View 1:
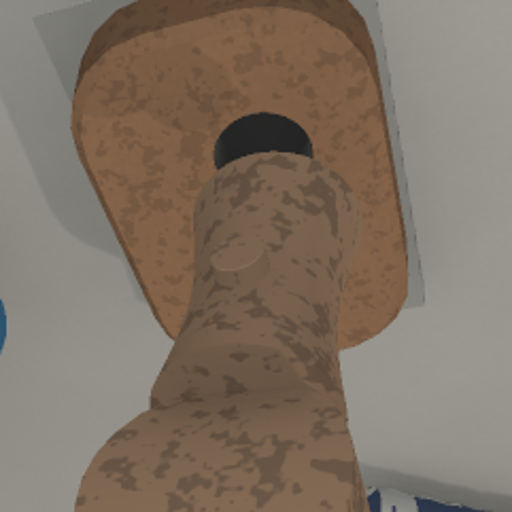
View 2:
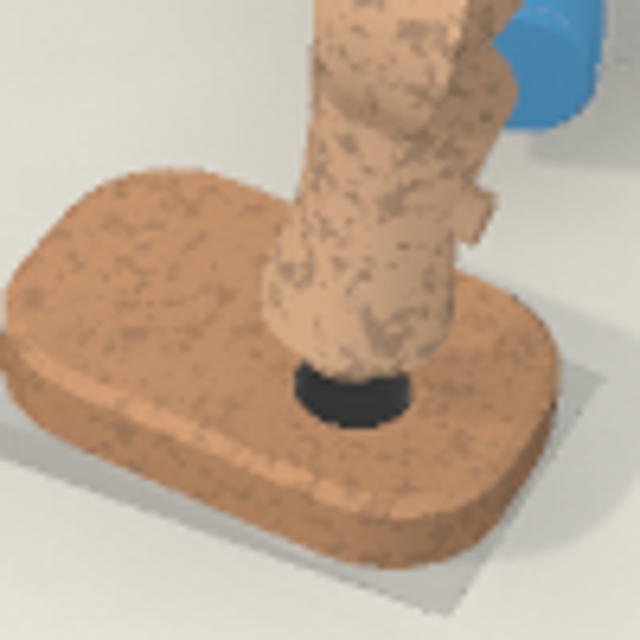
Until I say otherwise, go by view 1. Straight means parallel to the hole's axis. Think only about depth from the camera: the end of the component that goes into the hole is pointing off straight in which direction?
Away from the camera

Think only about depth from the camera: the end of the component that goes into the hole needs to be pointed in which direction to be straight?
Toward the camera

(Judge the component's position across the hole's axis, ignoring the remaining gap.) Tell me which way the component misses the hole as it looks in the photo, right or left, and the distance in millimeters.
Right, 2.2 millimeters

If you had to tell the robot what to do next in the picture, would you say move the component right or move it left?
I'd say move it left.

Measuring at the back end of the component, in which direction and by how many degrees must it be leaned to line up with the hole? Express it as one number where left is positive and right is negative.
-4°
